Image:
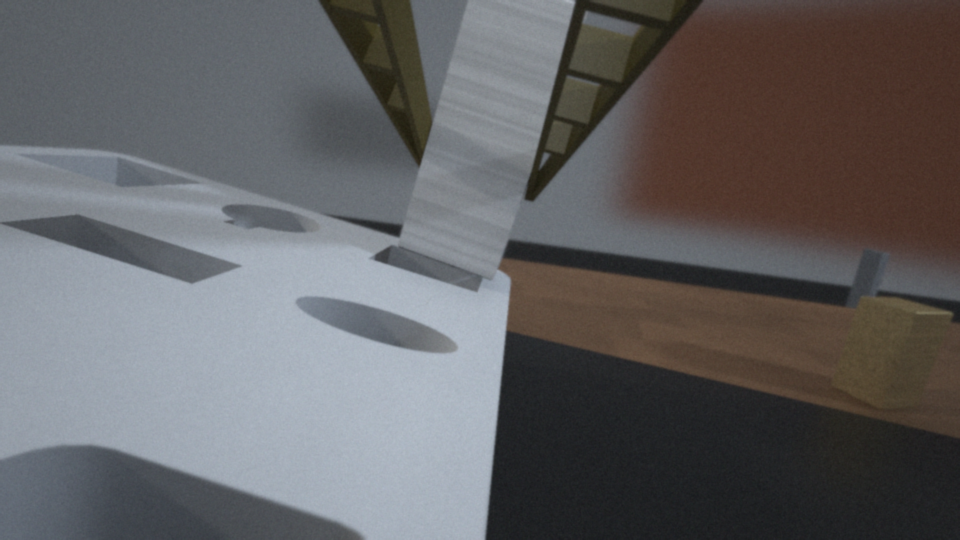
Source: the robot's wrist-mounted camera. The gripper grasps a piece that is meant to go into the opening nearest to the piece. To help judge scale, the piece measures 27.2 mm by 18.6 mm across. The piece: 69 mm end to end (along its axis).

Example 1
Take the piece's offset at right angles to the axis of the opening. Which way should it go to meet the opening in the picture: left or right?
Left
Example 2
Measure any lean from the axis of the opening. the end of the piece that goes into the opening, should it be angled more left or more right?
right
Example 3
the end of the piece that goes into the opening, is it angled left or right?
left
